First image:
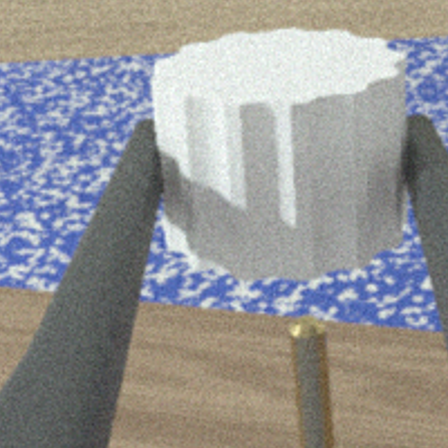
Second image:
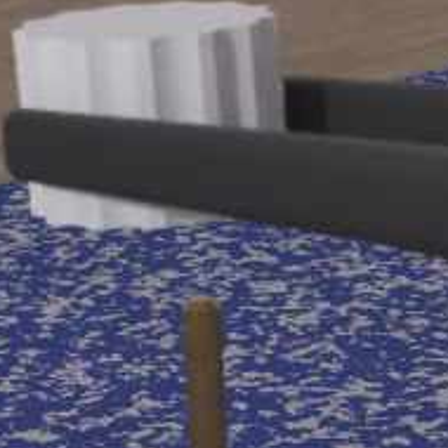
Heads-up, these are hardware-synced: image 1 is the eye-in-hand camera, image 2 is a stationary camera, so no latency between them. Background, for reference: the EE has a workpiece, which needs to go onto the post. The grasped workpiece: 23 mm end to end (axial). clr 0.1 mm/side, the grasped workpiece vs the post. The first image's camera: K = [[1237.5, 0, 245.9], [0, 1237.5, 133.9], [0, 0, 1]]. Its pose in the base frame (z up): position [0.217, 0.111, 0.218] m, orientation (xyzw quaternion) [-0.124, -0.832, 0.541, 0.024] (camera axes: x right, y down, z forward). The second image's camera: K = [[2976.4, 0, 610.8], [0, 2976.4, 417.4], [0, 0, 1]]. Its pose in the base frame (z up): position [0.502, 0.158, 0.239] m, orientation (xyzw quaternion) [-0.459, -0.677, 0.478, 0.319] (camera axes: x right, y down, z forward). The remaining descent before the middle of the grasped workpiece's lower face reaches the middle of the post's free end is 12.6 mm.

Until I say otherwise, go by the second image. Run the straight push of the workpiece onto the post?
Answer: Not yet. Swing the workpiece's tail end 4 degrees toward the viewer, pivoting on its lower end. Shift the workpiece 4.1 mm to the right and 1.7 mm toward the viewer. Then push it straight on.
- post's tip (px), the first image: [306, 320]
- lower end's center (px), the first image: [286, 226]
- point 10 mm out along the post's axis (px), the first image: [301, 257]
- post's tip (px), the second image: [200, 298]
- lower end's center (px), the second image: [162, 201]
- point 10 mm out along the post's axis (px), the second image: [196, 223]
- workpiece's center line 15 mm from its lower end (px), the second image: [151, 84]
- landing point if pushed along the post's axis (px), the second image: [167, 296]
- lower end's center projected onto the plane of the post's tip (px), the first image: [293, 305]
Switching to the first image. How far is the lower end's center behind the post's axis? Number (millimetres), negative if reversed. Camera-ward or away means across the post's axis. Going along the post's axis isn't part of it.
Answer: +4.2
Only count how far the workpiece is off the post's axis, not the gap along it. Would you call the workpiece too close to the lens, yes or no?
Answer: No
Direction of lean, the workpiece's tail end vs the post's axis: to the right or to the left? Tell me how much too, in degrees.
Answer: right, 2 degrees
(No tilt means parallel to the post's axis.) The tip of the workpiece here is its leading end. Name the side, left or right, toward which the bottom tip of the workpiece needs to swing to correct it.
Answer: right
